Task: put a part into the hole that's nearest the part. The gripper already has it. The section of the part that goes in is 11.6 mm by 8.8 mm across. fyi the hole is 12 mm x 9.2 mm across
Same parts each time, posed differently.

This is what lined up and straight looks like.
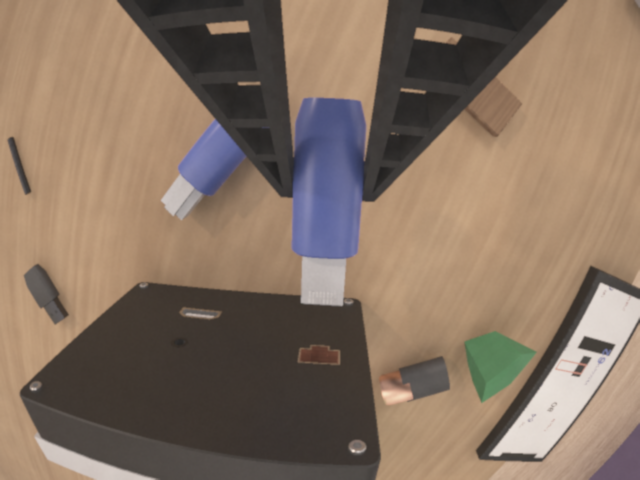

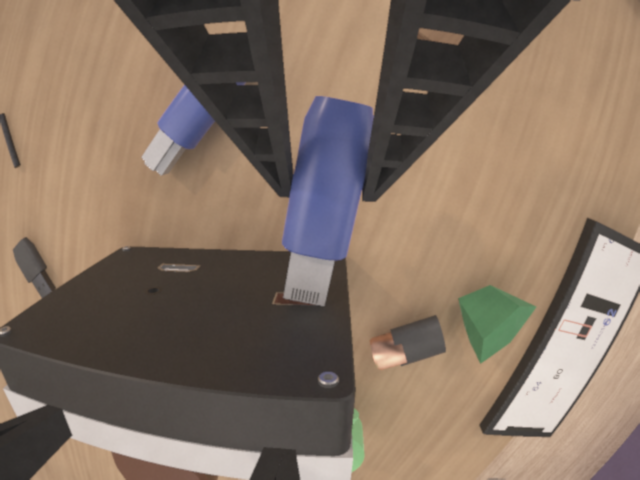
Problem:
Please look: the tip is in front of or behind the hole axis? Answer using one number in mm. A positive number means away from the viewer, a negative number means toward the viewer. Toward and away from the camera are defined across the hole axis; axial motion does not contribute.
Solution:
-1.4
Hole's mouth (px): [295, 299]
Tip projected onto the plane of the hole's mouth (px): [304, 301]

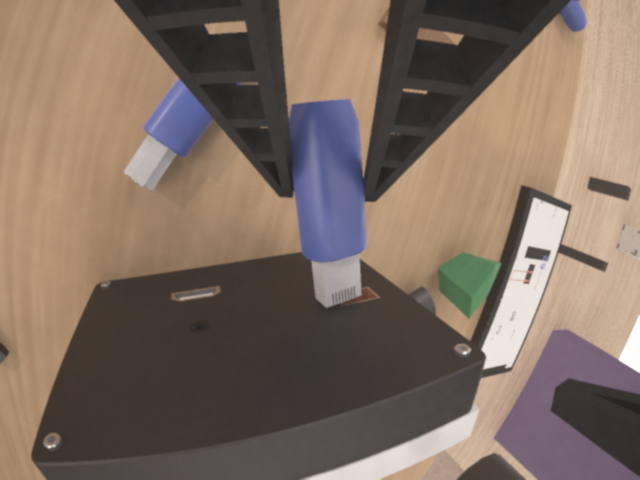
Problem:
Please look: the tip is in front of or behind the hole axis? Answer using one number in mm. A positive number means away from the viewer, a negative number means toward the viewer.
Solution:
-3.2
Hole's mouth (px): [355, 296]
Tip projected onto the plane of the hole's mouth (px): [338, 301]

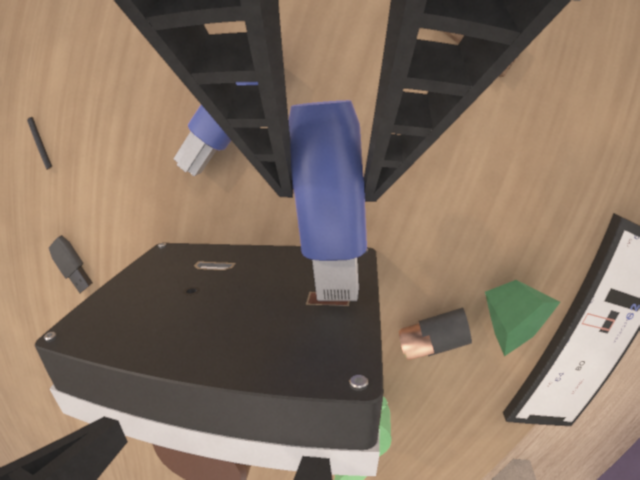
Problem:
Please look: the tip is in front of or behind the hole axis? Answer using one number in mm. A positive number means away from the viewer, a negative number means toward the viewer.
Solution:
-2.4
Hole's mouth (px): [328, 298]
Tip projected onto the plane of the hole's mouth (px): [338, 302]

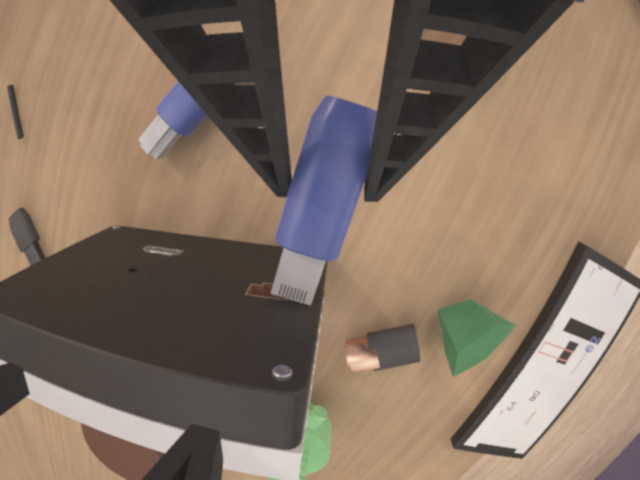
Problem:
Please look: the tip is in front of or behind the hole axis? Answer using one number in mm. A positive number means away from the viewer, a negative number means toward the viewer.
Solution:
-3.4
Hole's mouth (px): [268, 292]
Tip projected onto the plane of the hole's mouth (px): [291, 298]

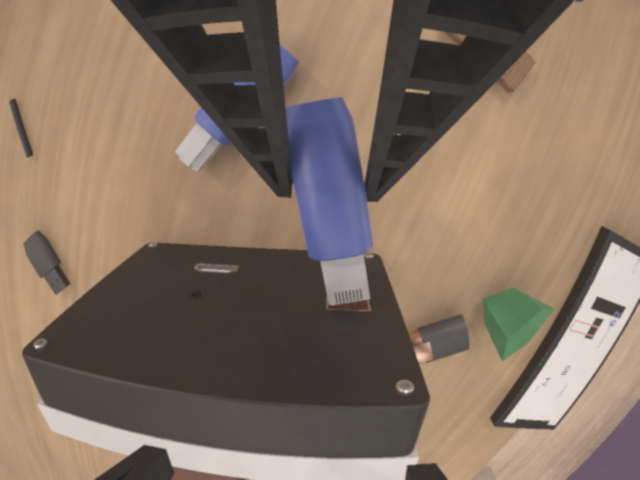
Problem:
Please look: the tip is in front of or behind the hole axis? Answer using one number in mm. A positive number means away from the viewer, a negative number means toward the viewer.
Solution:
-1.6
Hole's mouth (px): [348, 303]
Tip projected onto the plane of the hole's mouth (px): [348, 306]

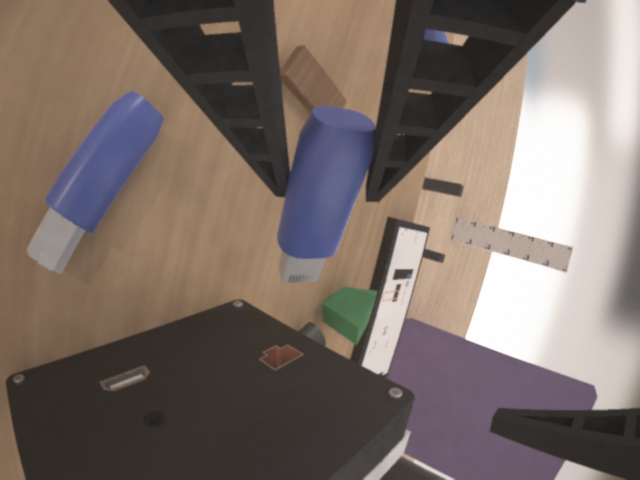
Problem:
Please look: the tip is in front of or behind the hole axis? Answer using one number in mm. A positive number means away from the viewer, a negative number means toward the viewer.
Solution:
+10.0
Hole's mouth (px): [281, 356]
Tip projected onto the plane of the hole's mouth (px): [295, 340]

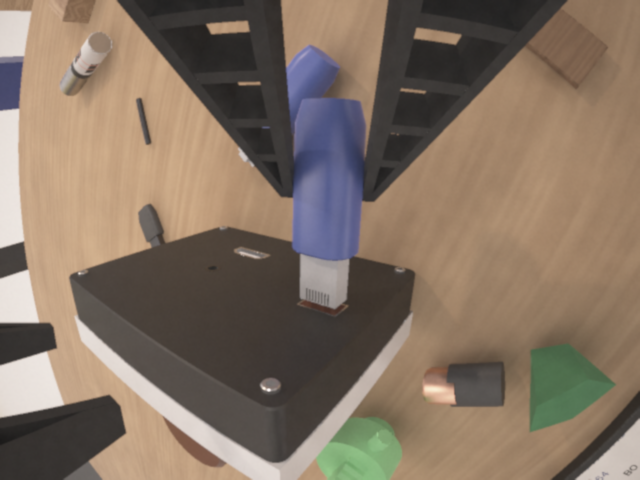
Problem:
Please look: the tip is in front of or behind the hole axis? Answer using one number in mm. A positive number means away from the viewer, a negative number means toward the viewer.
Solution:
0.0
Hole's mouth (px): [322, 305]
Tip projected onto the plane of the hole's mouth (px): [322, 305]
